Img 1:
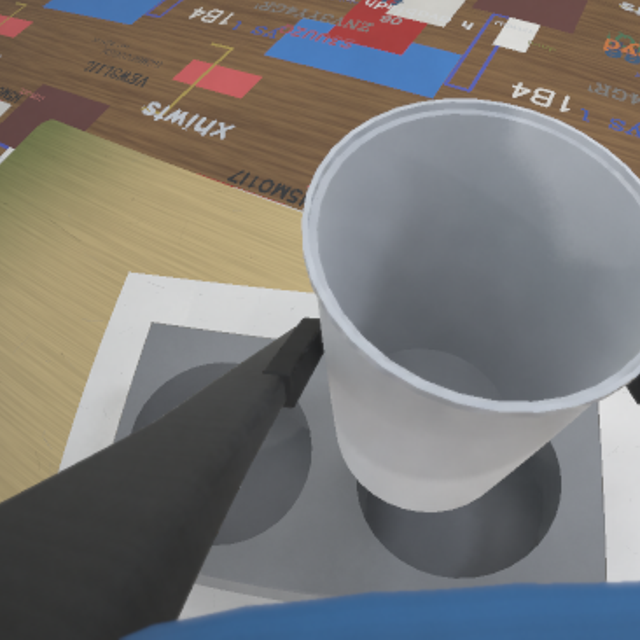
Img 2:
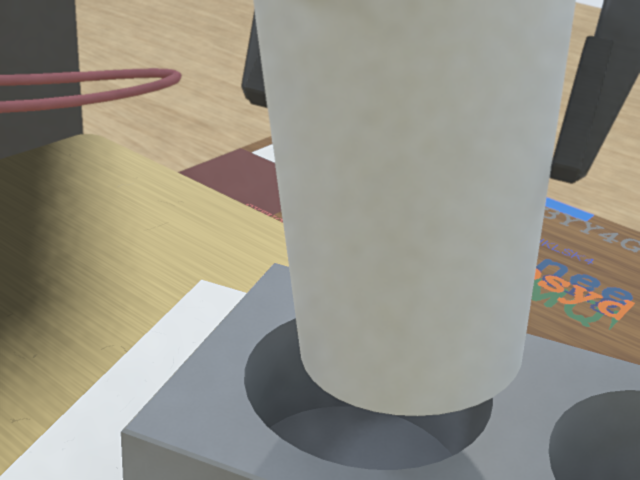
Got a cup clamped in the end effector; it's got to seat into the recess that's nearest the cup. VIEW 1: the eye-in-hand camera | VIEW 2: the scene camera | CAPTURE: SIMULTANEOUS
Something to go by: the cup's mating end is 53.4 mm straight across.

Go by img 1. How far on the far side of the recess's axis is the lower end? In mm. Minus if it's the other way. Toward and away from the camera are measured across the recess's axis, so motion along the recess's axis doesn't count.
9.0

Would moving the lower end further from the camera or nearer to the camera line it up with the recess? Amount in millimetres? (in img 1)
nearer, 9.0 mm

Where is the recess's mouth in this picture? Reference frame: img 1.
(459, 478)

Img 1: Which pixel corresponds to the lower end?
(425, 425)

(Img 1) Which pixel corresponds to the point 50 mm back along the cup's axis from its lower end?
(455, 349)

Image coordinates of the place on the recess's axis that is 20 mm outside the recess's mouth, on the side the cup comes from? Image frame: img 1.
(463, 459)

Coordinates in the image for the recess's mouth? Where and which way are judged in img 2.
(368, 379)

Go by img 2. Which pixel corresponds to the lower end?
(410, 346)

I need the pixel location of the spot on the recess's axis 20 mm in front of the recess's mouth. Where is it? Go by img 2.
(376, 318)

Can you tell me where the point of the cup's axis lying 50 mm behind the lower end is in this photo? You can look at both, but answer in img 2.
(411, 153)

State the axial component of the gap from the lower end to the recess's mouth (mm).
21.5 mm

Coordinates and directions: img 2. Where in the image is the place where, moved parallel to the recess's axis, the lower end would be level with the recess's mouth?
(399, 413)

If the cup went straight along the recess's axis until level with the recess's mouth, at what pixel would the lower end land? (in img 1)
(425, 449)

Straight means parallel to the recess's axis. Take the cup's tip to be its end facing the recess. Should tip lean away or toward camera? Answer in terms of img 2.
away
